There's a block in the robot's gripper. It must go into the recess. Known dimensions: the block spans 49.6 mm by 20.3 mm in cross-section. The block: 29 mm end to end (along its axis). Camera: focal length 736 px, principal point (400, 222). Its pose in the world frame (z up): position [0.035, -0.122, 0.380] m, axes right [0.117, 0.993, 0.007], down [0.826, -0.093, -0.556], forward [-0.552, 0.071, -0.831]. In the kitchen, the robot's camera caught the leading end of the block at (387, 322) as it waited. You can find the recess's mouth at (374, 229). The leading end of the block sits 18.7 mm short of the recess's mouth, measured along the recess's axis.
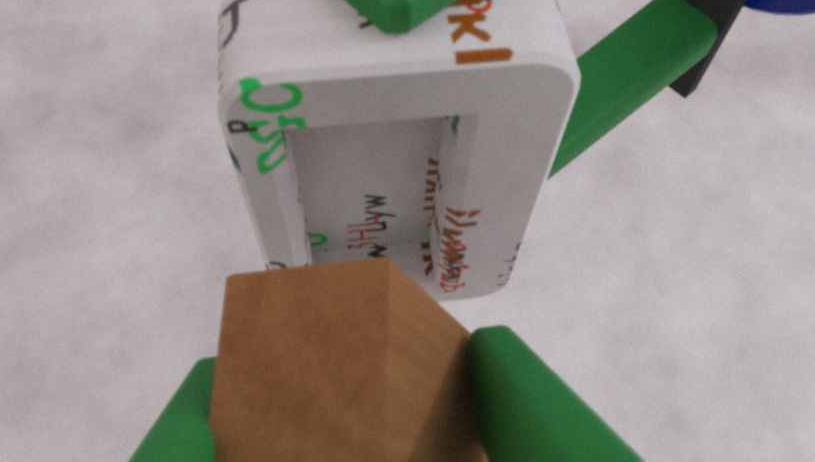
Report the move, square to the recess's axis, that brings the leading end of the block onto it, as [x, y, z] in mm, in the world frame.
[-0.6, 0.0, -7.1]
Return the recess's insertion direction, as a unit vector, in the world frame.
[-1.00, 0.00, 0.08]
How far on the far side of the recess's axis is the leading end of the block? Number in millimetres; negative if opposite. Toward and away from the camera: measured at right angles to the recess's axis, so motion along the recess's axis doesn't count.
-7.1
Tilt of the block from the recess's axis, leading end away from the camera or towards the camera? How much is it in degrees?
6 degrees towards
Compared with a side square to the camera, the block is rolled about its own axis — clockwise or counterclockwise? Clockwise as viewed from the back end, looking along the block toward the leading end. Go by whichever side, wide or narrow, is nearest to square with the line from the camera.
Counterclockwise
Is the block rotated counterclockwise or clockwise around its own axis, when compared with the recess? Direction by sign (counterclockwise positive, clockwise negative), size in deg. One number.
+22
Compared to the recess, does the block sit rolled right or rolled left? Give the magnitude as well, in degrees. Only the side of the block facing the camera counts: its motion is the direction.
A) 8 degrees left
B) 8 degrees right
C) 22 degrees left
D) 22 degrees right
C
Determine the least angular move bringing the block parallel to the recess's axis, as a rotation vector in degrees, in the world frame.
[1, -6, 8]
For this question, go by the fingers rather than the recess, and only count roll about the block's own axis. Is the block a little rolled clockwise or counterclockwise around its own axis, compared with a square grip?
Counterclockwise
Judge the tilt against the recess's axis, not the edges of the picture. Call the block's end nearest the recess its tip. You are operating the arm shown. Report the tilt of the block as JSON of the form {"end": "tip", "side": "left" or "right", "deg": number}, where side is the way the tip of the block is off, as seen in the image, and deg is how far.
{"end": "tip", "side": "right", "deg": 8}
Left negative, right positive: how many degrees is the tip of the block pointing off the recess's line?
8°
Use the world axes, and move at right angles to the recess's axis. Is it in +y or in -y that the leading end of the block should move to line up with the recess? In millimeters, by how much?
0.0 mm
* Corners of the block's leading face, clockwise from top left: (233, 273), (387, 256), (496, 356), (387, 362)
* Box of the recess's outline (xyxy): [280, 124, 462, 302]
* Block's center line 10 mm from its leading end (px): (385, 394)
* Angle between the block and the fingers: 57 degrees
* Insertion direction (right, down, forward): [-0.12, -0.87, 0.48]
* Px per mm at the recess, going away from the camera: 3.0
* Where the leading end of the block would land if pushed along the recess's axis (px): (374, 207)
